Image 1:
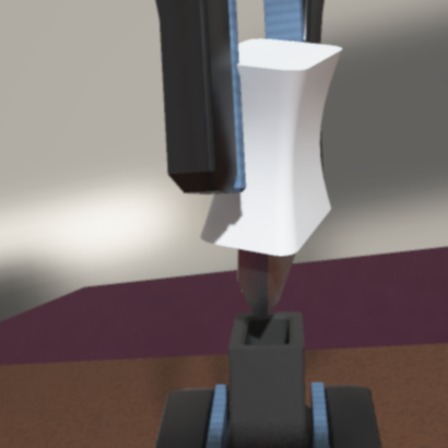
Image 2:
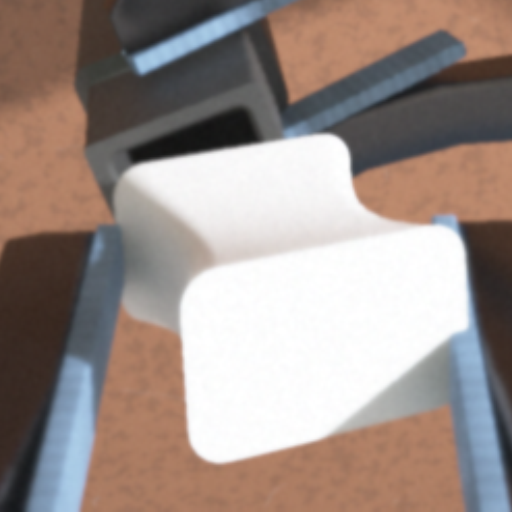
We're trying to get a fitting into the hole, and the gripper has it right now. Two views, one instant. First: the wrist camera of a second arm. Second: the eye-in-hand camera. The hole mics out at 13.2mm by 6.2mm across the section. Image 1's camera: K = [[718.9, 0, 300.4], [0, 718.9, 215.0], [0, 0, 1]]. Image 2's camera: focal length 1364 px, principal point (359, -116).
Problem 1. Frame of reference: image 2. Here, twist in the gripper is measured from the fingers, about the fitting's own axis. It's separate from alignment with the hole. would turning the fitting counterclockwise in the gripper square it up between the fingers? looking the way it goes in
no

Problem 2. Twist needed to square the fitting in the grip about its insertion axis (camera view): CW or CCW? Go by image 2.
CW

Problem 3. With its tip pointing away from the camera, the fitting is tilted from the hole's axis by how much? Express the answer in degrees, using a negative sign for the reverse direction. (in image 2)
7

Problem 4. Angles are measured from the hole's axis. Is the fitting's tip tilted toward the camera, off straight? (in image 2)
No.

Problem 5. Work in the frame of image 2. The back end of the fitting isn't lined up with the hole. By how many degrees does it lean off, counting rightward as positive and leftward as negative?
+12°

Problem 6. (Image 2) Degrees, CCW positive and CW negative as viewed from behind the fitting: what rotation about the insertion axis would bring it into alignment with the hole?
19°

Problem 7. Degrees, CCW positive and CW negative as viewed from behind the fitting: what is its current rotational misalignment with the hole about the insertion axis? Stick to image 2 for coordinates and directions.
-19°

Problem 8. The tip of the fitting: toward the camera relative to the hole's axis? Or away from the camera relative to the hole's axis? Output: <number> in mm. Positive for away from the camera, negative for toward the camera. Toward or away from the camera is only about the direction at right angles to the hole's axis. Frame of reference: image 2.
0.0

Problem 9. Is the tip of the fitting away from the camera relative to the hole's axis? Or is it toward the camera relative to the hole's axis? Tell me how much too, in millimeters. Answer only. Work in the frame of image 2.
0.0 mm

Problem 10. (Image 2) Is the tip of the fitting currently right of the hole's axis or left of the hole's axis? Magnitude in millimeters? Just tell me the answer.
0.5 mm right
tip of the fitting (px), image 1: (266, 307)
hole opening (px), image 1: (267, 329)
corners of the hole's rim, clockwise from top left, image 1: (248, 316), (289, 315), (289, 343), (243, 344)
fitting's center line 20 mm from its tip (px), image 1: (271, 172)
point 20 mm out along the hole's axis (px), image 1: (264, 189)
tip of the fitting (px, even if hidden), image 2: (197, 176)
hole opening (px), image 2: (189, 160)
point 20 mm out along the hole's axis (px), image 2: (200, 275)
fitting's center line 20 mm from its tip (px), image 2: (262, 257)
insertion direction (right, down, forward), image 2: [-0.16, -0.25, 0.95]
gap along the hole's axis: 3.4 mm
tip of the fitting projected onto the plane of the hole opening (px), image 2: (195, 159)
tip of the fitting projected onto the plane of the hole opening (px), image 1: (266, 330)

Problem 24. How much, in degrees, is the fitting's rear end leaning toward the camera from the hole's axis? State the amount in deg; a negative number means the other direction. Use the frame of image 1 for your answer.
14

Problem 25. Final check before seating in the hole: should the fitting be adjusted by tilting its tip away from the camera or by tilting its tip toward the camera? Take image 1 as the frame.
It should be adjusted by tilting its tip 14° toward the camera.

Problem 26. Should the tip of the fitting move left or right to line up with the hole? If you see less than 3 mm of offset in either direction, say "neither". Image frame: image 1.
neither

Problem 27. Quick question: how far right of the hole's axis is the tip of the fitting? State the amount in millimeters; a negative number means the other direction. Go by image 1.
-0.1
